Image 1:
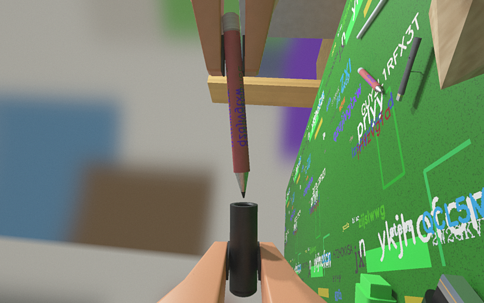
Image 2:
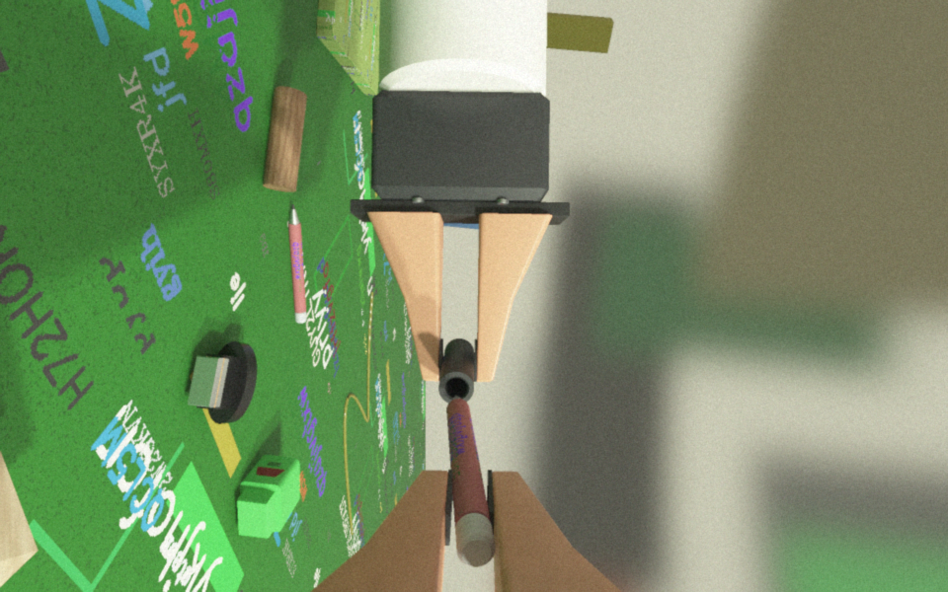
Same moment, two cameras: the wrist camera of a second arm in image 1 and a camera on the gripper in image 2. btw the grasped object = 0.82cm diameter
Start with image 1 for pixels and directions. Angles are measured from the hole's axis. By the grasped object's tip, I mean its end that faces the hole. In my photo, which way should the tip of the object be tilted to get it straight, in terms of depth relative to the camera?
Toward the camera
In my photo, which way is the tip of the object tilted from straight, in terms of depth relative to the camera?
Away from the camera
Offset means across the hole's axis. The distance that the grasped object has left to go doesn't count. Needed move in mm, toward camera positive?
1.8 mm
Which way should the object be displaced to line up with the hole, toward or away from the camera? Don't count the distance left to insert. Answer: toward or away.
toward
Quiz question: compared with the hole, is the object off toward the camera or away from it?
Away from it
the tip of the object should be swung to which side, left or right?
left
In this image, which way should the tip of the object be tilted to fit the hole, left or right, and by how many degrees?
Left, 5 degrees
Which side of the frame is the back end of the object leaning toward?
Left
